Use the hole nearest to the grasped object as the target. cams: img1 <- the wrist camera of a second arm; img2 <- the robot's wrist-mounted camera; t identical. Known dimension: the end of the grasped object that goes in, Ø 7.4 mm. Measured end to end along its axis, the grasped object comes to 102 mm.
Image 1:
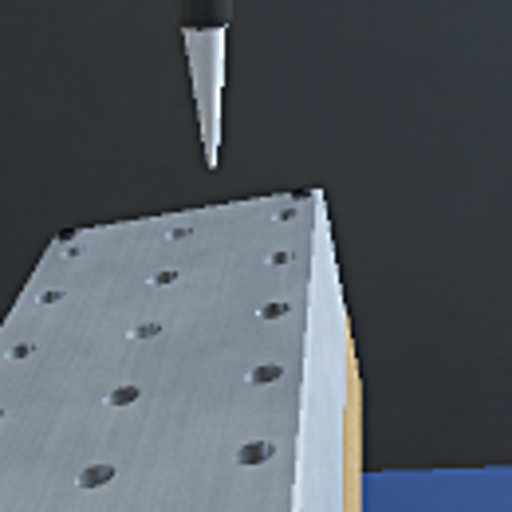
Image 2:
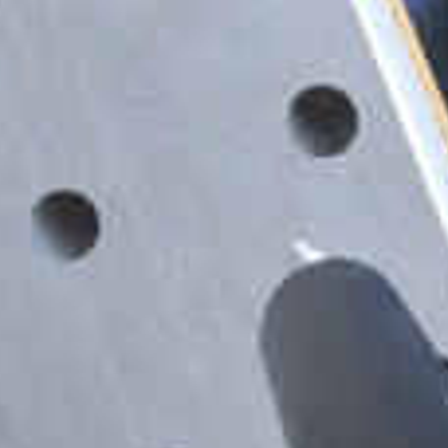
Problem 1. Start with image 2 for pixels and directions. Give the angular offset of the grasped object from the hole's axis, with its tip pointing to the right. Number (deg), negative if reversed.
-10
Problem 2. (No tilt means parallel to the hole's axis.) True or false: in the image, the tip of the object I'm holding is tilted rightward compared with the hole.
False
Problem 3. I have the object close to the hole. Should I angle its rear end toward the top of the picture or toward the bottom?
Bottom
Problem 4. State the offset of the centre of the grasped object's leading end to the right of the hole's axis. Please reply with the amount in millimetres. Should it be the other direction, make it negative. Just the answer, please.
0.2
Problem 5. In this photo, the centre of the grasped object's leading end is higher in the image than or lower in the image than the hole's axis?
lower
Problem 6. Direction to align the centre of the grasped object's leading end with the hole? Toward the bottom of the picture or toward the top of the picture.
up
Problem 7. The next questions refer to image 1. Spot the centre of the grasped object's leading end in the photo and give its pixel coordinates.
(212, 165)
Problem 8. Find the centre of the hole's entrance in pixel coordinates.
(264, 374)
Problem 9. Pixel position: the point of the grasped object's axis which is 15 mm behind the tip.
(207, 82)
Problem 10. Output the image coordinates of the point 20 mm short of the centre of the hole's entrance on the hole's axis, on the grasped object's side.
(243, 285)
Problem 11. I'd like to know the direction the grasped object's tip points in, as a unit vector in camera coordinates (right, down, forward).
[0.02, 0.83, 0.55]
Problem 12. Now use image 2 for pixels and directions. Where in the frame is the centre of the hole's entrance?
(322, 121)
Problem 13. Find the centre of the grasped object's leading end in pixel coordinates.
(295, 250)
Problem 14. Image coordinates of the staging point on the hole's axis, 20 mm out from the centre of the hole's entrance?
(311, 163)
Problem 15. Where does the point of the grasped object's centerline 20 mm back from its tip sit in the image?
(324, 314)
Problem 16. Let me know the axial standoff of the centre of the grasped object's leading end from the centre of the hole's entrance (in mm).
44.9
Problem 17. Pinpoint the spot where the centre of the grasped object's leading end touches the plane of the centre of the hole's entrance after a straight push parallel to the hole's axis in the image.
(324, 134)
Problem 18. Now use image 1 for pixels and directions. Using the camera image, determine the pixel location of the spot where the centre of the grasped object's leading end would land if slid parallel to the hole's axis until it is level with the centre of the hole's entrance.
(262, 377)
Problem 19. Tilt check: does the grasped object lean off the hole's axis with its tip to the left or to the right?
left
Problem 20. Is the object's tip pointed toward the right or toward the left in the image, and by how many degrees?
Toward the left, 10°
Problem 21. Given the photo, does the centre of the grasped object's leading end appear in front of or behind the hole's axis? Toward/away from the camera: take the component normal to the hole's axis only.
in front
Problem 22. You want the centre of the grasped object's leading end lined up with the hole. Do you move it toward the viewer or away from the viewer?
away
